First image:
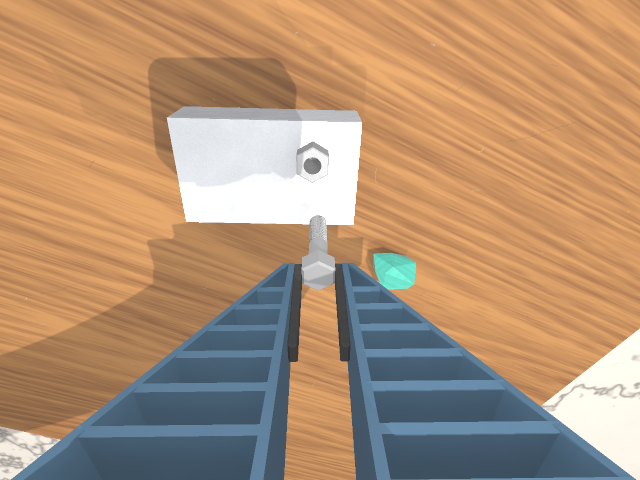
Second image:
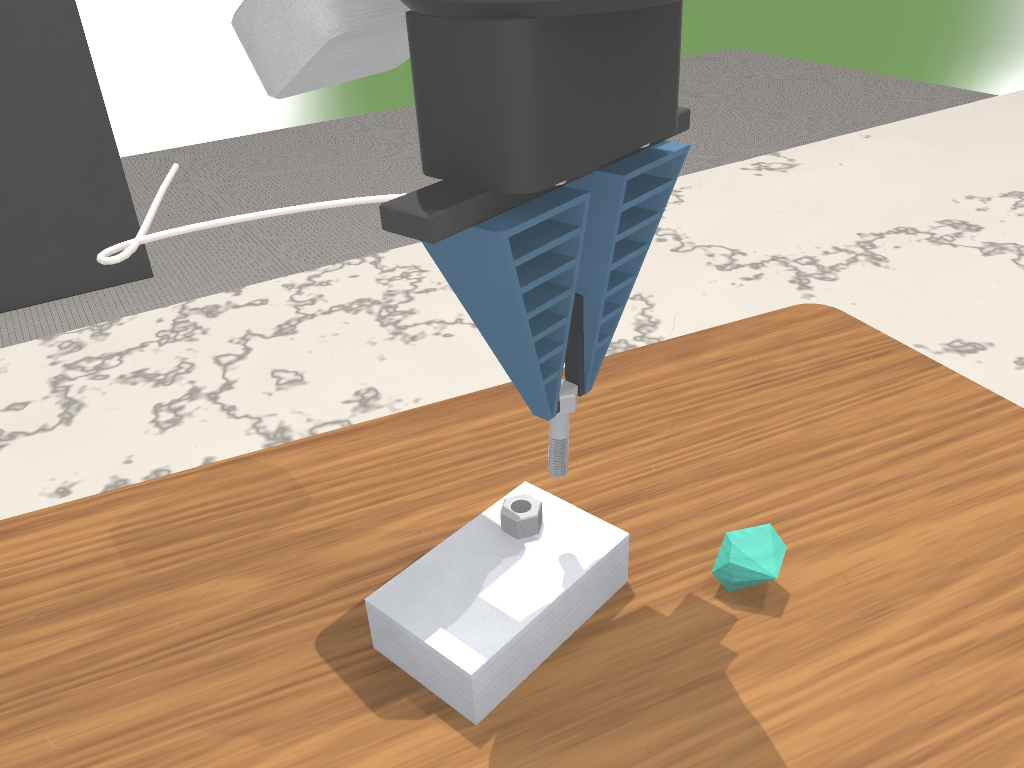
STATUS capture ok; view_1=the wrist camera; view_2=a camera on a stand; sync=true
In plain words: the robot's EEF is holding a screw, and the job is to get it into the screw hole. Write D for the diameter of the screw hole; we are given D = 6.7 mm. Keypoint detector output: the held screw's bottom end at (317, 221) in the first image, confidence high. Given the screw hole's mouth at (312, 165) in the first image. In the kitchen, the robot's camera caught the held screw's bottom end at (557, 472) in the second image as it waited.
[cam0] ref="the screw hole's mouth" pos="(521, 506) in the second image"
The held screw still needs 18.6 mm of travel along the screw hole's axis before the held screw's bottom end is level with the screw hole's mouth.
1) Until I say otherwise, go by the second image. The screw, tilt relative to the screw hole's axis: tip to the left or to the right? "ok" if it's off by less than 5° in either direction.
ok

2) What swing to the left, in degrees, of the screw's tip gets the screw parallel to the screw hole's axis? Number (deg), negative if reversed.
-2

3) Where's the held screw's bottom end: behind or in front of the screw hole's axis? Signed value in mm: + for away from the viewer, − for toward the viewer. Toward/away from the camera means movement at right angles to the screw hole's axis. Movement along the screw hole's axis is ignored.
-7.3

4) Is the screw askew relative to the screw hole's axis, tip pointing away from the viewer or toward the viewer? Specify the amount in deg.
away, 2°

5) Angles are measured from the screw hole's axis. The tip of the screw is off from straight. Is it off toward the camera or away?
away

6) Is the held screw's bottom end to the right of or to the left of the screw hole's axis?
right

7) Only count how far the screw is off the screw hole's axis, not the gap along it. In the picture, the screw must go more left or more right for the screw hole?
More left
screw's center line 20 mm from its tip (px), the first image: (318, 256)
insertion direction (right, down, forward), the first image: [-0.01, -0.52, 0.85]
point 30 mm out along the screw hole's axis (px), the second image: (517, 428)
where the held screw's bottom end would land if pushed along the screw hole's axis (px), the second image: (558, 520)
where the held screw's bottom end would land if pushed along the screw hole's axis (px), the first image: (317, 199)
